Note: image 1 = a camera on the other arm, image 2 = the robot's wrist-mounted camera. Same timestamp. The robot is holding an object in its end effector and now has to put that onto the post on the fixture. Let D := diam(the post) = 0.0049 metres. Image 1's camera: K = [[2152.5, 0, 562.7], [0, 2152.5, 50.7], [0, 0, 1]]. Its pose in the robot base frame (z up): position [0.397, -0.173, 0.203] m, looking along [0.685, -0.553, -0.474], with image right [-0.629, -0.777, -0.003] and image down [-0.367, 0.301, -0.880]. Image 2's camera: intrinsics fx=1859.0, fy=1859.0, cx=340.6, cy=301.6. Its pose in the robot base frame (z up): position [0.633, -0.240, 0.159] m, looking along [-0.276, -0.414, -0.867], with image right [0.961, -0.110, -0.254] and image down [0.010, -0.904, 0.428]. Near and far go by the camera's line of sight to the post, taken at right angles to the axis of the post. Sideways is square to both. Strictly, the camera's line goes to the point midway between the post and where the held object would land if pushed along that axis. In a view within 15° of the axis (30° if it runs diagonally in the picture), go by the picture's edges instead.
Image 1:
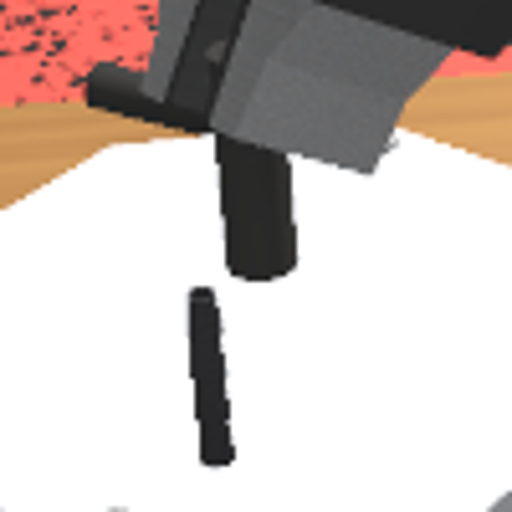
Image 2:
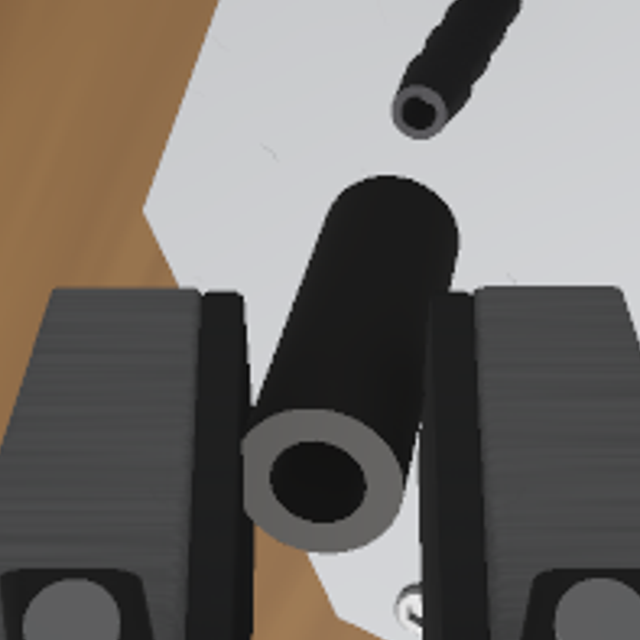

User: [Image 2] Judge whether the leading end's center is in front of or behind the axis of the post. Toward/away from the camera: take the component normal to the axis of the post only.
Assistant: behind
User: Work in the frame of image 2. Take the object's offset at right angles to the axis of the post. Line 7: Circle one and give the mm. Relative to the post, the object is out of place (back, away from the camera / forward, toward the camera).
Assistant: Back, away from the camera, 7.9 mm
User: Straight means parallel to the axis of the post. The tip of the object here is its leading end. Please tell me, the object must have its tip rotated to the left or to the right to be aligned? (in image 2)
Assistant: To the right.
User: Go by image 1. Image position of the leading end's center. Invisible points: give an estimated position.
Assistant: (262, 266)
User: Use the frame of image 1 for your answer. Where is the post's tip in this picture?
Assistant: (201, 293)
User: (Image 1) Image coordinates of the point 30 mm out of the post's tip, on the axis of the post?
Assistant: (180, 89)
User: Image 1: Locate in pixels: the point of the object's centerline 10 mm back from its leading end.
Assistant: (256, 196)
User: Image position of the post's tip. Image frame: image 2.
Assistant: (418, 113)
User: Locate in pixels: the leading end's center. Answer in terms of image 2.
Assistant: (391, 236)
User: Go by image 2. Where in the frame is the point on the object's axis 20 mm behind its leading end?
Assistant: (346, 386)
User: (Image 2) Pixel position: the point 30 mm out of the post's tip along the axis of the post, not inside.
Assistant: (294, 307)
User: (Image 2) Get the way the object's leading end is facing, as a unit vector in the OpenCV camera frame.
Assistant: [0.16, -0.47, 0.87]
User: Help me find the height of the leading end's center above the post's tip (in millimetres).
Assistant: 2.0
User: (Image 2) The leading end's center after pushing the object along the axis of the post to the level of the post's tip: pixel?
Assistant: (398, 224)
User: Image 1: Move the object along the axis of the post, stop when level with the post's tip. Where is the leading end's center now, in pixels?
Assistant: (263, 278)
